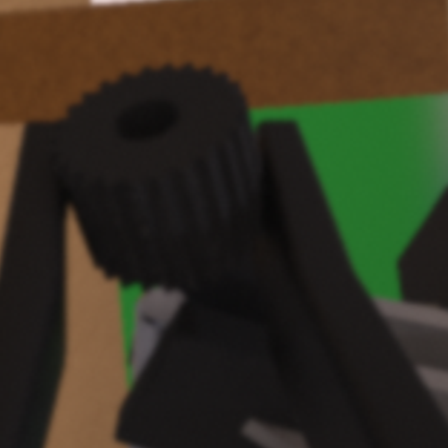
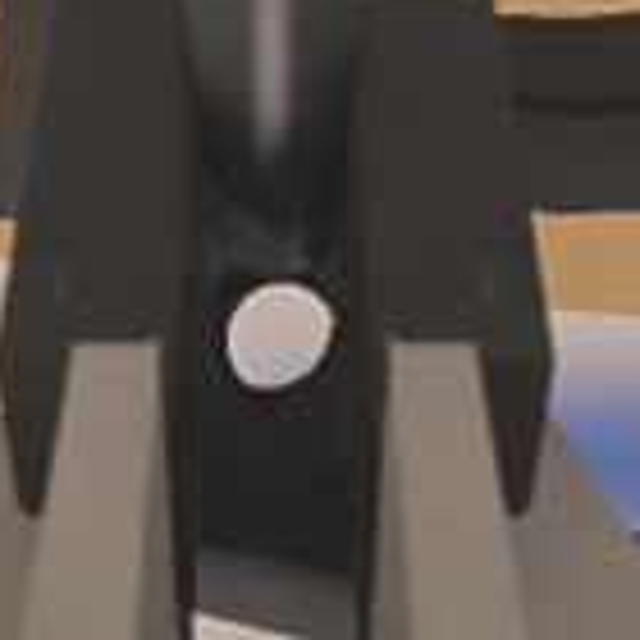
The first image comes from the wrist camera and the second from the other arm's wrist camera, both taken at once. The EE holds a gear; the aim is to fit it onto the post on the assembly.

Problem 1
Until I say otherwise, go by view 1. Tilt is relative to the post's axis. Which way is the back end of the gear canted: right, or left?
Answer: It's canted left.
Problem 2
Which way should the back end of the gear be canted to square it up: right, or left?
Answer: It should be canted right.
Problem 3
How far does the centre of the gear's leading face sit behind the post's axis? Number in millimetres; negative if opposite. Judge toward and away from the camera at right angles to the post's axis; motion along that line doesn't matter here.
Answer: +0.6
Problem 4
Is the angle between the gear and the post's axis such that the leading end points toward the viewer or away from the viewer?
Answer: away
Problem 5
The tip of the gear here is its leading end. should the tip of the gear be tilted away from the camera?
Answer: no
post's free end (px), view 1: [164, 304]
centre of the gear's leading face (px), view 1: [178, 225]
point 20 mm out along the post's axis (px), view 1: [172, 194]
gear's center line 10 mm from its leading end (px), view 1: [161, 168]
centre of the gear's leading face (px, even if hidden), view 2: [267, 320]
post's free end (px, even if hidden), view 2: [275, 216]
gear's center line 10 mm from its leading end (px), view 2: [276, 332]
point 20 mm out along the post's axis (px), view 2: [277, 334]
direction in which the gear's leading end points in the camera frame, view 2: [-0.06, -0.33, -0.94]
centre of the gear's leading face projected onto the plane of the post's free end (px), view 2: [264, 233]
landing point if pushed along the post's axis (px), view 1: [172, 302]
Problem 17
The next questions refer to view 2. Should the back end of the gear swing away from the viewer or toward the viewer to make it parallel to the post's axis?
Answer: toward
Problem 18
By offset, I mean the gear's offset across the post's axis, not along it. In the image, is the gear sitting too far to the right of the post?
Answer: No
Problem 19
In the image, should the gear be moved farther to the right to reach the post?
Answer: Yes
